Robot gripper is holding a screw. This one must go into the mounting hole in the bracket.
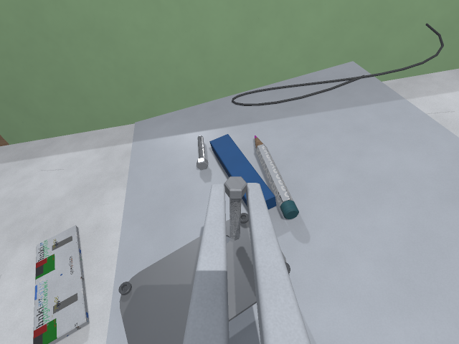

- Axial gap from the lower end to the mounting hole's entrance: 3.9 mm

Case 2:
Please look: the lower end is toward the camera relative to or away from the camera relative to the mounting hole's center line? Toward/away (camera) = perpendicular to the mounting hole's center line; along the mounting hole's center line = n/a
Toward
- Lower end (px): (234, 236)
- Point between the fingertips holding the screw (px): (235, 187)
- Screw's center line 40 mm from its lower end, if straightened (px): (219, 189)
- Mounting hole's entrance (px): (224, 239)
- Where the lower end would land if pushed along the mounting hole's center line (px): (236, 239)
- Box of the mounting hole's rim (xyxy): [219, 234, 229, 244]
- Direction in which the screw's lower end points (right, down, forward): [0.00, 0.73, 0.68]
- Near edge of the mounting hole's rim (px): (226, 243)
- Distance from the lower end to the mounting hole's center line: 6.9 mm
